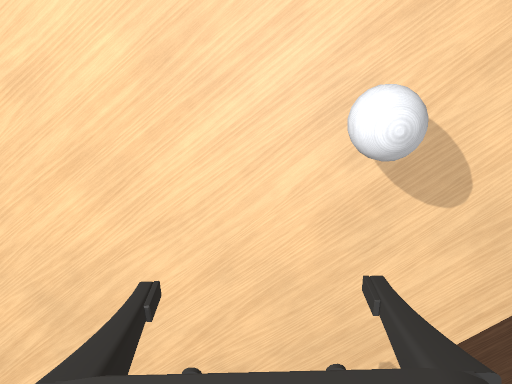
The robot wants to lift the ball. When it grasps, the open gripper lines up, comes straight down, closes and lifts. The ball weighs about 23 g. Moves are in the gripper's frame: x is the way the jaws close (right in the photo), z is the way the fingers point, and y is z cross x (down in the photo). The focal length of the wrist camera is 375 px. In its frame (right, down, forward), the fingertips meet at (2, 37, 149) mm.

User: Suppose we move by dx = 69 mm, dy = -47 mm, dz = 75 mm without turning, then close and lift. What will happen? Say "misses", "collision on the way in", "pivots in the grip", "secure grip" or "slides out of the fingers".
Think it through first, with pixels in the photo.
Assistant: Open fingertips: (310, 127) and (459, 122)
Their height above the table: 25 mm
Way in: clear.
The fingers overlap it by 17 mm from their tips.
Width at the pads: 39 mm
Once gripped, the pads press on it about 10° from head-on.
Weight: about 23 g
Center of mass: (386, 123), 0 mm horizontally from the middle of where it's gripped
The pads can hold that.
Answer: secure grip
